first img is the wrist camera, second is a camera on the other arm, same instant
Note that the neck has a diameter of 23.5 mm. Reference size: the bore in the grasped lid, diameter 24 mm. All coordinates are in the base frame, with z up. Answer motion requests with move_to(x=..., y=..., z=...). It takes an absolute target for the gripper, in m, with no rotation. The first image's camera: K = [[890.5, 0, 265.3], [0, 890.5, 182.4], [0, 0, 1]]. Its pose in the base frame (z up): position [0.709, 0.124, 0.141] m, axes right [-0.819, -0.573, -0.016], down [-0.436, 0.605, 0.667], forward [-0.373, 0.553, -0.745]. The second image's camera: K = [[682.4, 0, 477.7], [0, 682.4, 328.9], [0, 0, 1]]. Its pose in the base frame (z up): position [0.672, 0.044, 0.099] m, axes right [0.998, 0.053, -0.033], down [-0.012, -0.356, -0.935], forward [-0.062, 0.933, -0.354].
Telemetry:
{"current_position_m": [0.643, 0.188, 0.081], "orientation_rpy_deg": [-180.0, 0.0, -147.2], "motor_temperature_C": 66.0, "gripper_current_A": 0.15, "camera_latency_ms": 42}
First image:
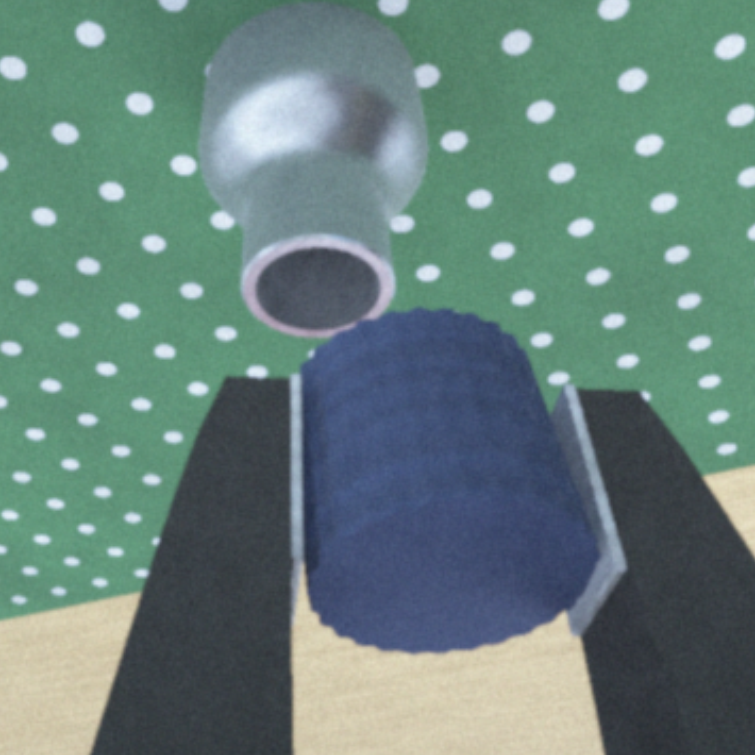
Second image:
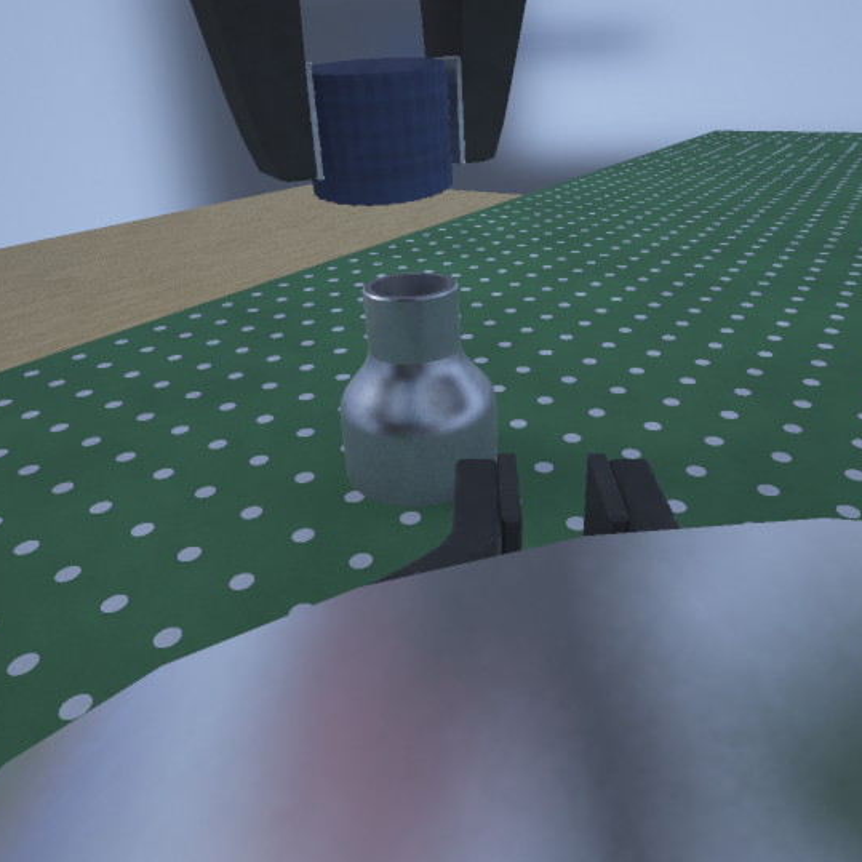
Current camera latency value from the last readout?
42 ms
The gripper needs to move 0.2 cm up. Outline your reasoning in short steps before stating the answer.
Now at [0.643, 0.188, 0.081]
Move by [0.000, 0.000, 0.002]
x: 0.643 + 0.000 = 0.643
y: 0.188 + 0.000 = 0.188
z: 0.081 + 0.002 = 0.083
Final answer: move_to(x=0.643, y=0.188, z=0.083)
